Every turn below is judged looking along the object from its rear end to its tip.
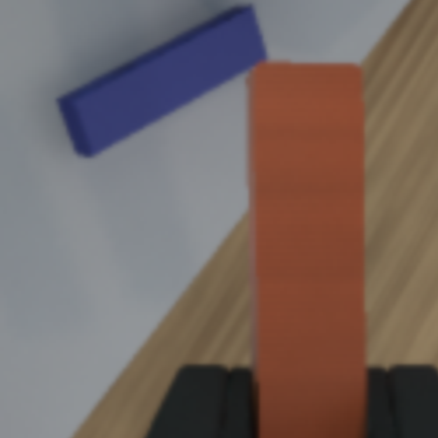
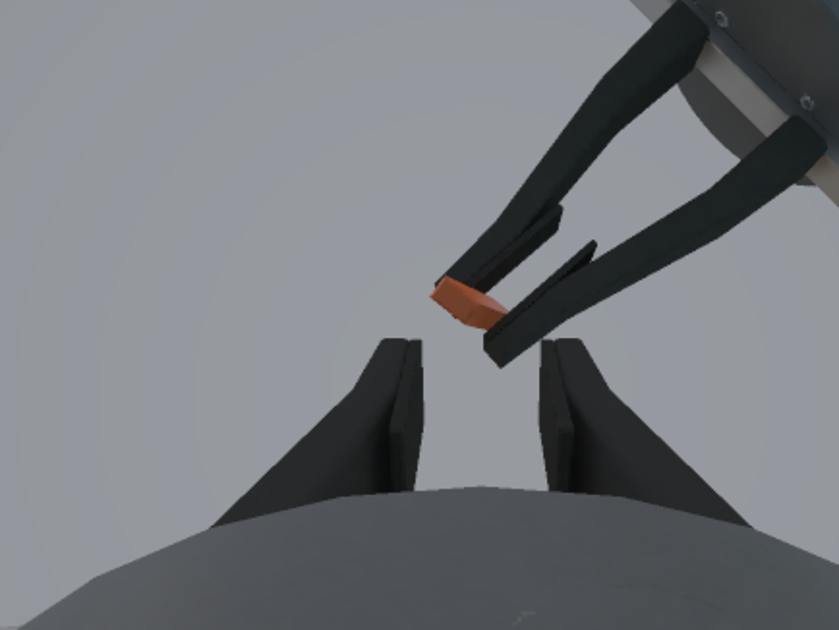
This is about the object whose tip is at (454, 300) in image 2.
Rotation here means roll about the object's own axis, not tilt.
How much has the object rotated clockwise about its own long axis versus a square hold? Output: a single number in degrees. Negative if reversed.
9
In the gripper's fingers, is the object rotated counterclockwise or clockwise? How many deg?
9° clockwise
